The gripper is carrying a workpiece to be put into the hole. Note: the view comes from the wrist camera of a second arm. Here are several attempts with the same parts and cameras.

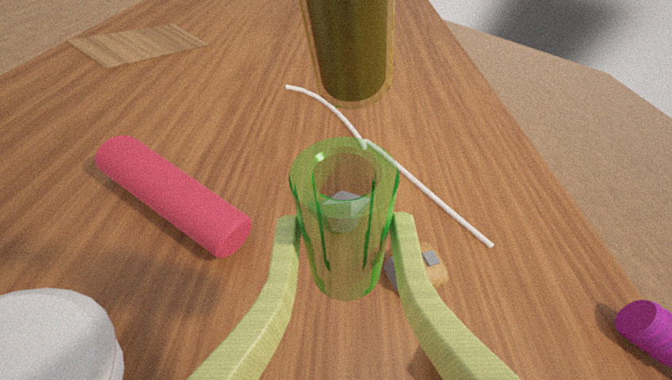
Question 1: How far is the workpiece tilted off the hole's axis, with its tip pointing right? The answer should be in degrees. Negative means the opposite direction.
5
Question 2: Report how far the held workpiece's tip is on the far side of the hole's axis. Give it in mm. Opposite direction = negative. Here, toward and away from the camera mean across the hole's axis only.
-0.1
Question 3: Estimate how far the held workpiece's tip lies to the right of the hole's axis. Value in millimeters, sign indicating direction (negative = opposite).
2.0

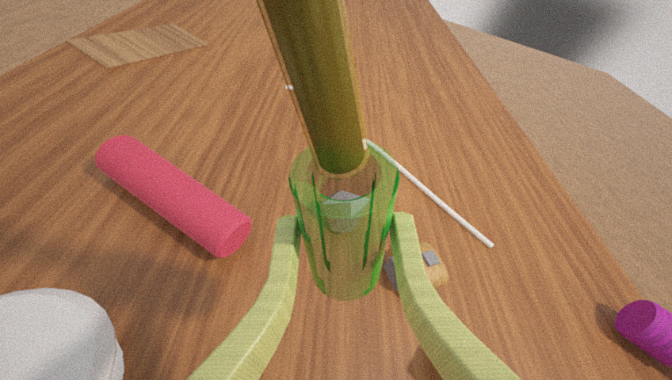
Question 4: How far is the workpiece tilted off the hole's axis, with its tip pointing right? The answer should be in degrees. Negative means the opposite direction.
10
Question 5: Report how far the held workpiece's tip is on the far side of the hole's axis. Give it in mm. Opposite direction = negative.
1.8
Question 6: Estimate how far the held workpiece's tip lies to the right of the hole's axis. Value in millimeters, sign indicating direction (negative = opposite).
-0.1

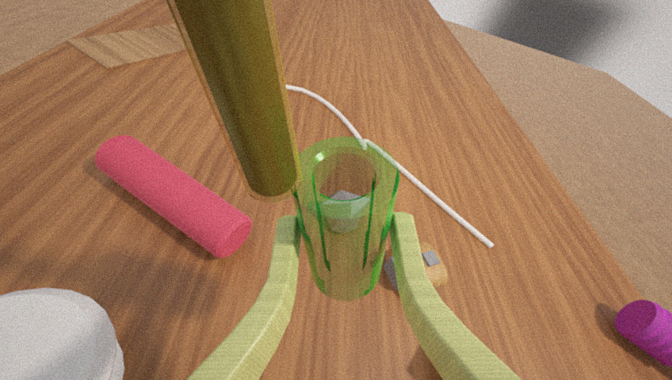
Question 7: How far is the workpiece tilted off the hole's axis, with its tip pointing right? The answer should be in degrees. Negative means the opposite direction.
0
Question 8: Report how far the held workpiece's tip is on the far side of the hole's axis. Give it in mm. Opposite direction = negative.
-0.3
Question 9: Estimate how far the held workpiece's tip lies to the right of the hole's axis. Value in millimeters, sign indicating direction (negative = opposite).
-15.3

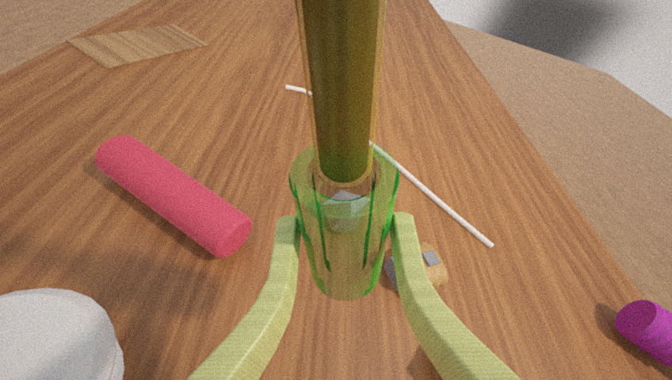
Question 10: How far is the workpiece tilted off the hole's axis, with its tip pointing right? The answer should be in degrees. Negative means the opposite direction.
0
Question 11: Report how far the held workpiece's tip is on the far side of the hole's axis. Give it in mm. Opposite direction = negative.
0.0
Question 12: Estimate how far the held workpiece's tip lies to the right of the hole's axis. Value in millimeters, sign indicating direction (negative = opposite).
0.0

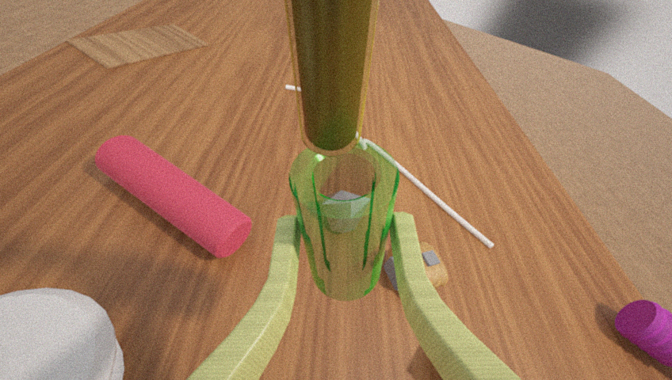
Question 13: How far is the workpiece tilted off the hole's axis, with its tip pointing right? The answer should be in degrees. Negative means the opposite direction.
-3
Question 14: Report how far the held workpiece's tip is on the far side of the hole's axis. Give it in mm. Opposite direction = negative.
2.3
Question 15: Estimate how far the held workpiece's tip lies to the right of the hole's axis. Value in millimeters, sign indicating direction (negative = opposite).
-2.4

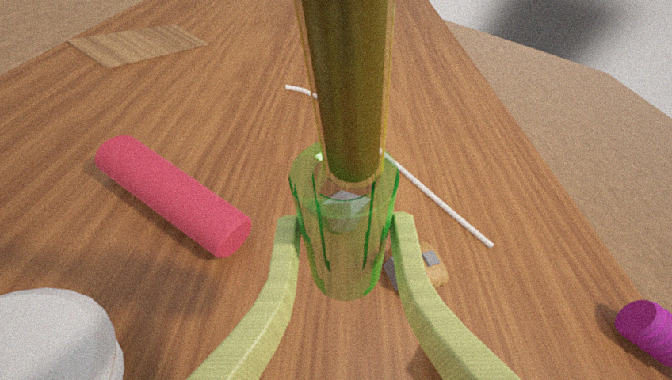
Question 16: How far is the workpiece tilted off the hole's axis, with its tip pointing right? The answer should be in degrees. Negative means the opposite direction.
3
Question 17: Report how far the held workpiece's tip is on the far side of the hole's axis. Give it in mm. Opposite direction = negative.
-2.5
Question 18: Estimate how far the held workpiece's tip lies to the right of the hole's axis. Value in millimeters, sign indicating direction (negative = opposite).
2.1

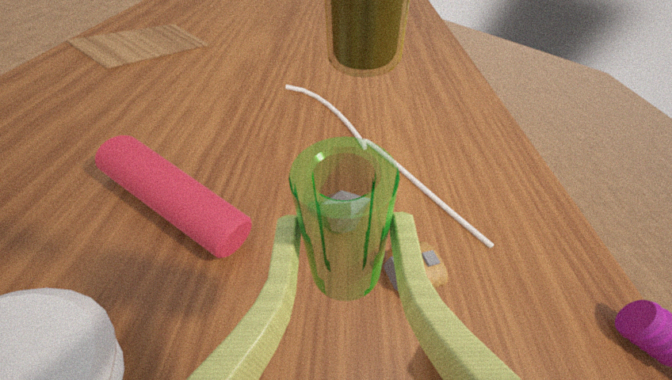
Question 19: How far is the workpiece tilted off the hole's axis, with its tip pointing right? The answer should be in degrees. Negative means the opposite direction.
0
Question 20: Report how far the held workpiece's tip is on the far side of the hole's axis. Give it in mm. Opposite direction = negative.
3.8
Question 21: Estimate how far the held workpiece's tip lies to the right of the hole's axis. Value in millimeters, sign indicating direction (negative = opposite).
3.6
